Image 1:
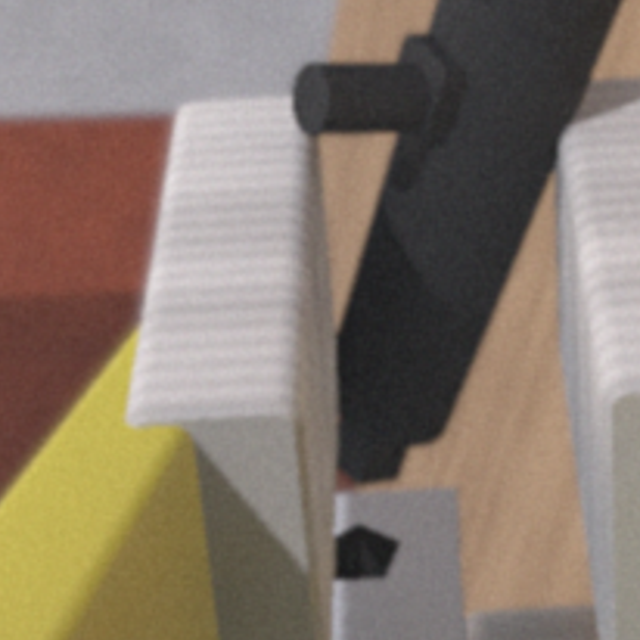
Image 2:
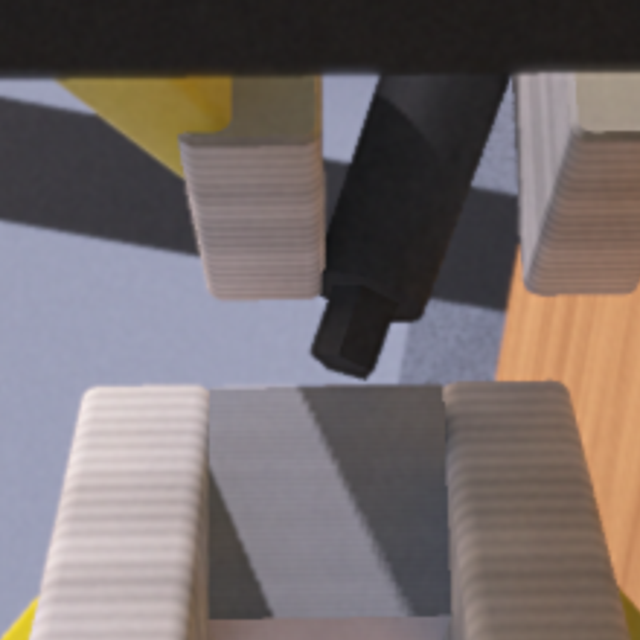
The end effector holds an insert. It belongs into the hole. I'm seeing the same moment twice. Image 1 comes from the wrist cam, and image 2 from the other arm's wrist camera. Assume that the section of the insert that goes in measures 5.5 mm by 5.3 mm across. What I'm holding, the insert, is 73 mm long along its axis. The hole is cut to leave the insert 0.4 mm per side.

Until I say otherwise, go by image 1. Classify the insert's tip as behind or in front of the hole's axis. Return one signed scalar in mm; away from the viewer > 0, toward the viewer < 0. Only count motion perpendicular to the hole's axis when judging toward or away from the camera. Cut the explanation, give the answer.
+2.7
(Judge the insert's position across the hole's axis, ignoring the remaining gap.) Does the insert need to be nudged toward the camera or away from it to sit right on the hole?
Toward it
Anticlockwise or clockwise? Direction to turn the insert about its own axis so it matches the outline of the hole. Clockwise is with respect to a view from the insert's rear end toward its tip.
clockwise
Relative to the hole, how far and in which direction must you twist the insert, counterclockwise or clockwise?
Twist it 27.9° clockwise.
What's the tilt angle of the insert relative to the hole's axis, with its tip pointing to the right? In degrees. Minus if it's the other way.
-19.6
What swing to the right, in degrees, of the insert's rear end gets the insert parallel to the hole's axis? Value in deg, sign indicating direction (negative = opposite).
-19.6
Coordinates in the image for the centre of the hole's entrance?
[358, 553]
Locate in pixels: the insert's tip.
[363, 463]
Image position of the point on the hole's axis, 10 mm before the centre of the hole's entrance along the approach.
[349, 445]
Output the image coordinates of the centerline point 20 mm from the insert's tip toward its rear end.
[442, 241]
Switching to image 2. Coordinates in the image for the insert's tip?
[342, 366]
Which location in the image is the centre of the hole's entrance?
[334, 433]
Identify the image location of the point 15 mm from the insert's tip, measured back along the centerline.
[401, 198]
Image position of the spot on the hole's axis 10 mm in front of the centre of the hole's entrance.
[332, 308]
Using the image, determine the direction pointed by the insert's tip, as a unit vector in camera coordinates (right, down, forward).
[-0.32, 0.89, -0.34]
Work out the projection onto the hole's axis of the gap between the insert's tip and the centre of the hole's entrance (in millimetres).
6.0 mm
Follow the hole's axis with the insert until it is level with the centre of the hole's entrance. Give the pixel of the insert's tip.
[343, 441]
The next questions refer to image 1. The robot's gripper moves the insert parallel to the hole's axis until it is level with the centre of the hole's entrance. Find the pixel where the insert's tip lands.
[368, 527]
